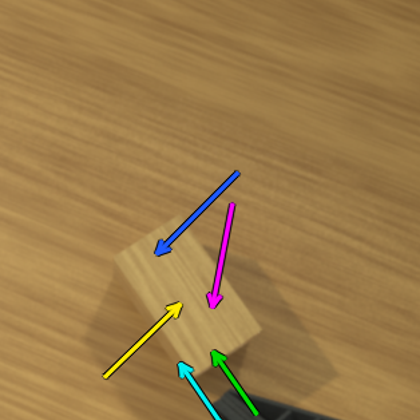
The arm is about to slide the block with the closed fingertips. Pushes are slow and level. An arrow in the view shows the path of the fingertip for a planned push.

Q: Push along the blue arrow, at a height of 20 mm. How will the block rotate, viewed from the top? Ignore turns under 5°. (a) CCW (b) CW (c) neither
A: a
